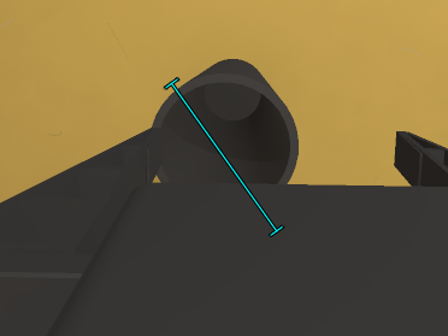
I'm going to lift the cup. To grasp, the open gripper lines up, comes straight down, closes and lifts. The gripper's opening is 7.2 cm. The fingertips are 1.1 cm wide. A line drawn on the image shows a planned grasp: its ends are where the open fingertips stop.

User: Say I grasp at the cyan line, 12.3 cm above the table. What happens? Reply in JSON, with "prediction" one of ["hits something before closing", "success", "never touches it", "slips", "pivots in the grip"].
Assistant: {"prediction": "never touches it"}
